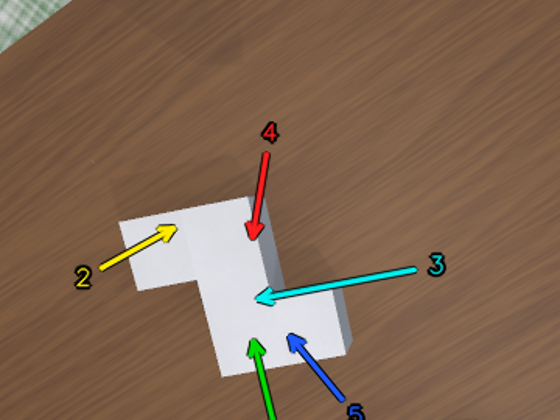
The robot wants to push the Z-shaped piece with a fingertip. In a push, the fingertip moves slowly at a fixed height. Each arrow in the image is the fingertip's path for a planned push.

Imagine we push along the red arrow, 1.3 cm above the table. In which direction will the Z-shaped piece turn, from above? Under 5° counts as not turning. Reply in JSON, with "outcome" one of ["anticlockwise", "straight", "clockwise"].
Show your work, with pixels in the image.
The push goes from [266, 154] to [252, 236].
In the image, it goes mostly down.
The center of mass is at [243, 285].
The push's line passes through the center of mass.
Pushing down, through the center of mass, slides it with almost no turn.
Answer: {"outcome": "straight"}
